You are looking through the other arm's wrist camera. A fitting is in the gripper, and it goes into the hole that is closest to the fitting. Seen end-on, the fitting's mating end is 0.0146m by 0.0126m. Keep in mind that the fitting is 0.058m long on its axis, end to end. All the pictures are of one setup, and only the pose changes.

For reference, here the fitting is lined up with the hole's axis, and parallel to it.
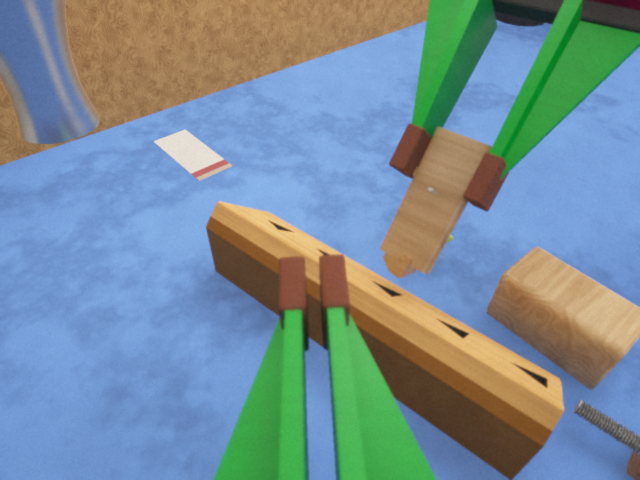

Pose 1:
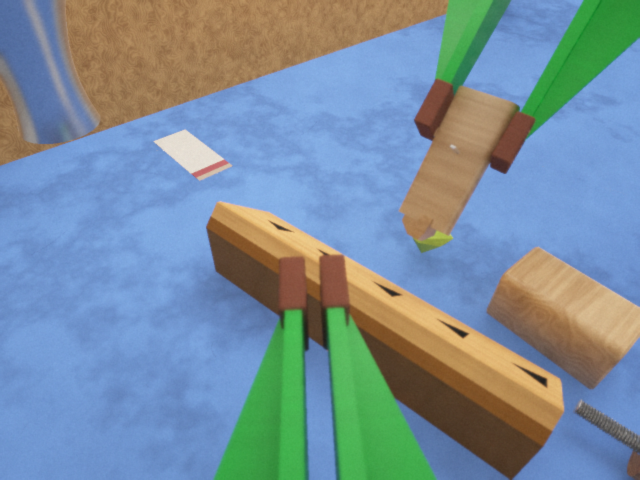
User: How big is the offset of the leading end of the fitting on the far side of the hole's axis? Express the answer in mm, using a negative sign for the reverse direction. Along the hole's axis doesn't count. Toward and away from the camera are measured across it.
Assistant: 0
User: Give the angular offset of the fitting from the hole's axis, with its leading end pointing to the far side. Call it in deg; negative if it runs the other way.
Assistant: 0
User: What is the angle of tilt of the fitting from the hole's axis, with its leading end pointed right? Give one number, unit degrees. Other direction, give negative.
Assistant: -1
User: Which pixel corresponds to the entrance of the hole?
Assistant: (388, 290)
